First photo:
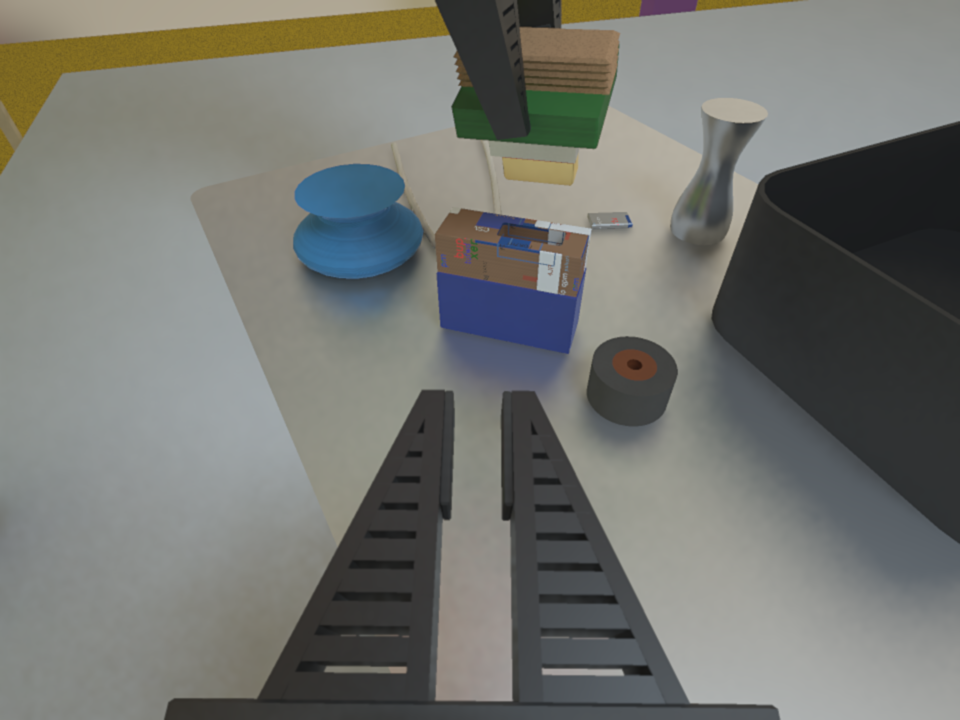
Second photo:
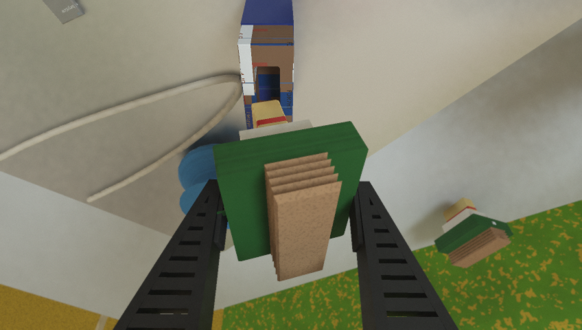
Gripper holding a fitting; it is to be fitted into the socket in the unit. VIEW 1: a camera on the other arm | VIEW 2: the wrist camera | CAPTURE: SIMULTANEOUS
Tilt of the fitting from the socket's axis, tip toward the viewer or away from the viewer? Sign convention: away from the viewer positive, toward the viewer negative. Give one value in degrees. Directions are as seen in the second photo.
-2

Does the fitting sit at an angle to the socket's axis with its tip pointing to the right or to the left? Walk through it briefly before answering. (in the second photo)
Tip at (266, 128)
50 mm back along its center line: (299, 228)
If it were straight, that would be at (260, 229)
The difference has a component of 39.2 px to the right
At about 3.14 px/mm, that's 39.2 / 3.14 = 12.5 mm
Its tail end leans asin(12.5 / 50) = 14° that way, so its tip points to the left
Final answer: Left

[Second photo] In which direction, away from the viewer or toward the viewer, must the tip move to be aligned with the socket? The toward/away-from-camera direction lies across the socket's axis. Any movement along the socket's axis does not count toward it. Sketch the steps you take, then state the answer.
The second photo: tip at (266, 128), socket at (268, 94)
The first photo: tip at (541, 174), socket at (531, 233)
Let g be the gap along the axis, d the offset away from the second photo's camera, and s the offset to the right in the second photo
s ≈ -0.2 mm
In the second photo it looks 14.0 mm out along the axis: 0.54 g + 0.84 d = 14.0
In the first photo it looks 24.6 mm out along the axis: 0.85 g + 0.15 d - 0.51 s = 24.6
Solving: g = 29.2 mm, d = -2.1 mm
Final answer: Away

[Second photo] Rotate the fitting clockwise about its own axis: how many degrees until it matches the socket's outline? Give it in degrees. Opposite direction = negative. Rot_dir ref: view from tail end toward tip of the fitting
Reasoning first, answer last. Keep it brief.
Across its tip, its midline runs from (253, 130) to (278, 126)
Matched to the socket, that would run from (253, 130) to (278, 126)
So it's rolled about 0°
Final answer: 0
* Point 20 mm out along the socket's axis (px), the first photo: (534, 193)
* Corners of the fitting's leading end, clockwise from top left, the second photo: (251, 103), (277, 99), (278, 149), (256, 153)
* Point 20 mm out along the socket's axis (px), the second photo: (267, 119)
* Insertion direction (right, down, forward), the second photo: [-0.02, -0.72, 0.70]
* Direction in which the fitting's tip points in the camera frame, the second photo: [-0.27, -0.72, 0.64]
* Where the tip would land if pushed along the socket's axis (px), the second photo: (268, 90)
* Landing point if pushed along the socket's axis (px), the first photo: (536, 234)
